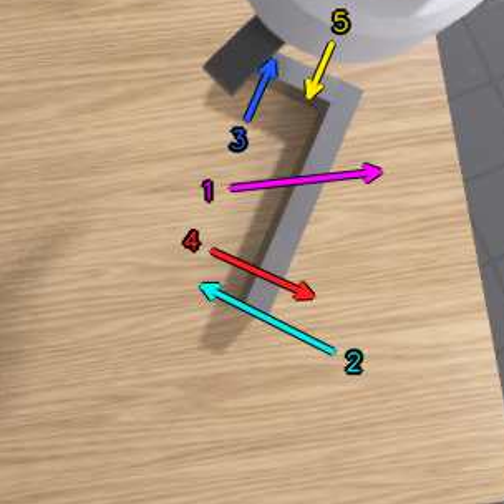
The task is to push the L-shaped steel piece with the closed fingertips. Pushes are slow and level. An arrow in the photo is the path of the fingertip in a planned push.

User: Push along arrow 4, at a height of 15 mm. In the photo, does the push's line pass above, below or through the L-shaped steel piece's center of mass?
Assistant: Below it

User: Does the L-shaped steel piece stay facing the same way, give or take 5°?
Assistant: No.
